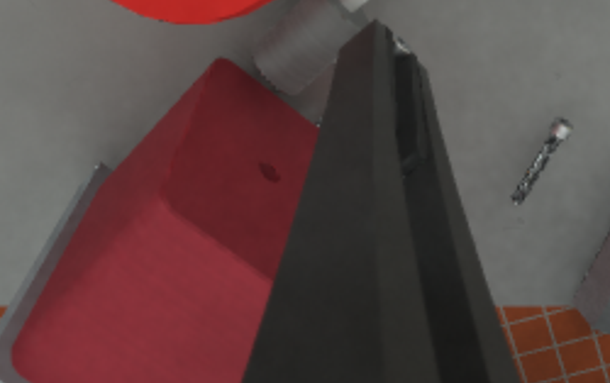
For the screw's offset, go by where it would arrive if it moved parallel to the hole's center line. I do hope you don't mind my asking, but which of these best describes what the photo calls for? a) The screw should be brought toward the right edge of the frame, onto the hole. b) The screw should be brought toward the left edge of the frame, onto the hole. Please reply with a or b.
b
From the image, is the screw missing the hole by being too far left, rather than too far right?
No
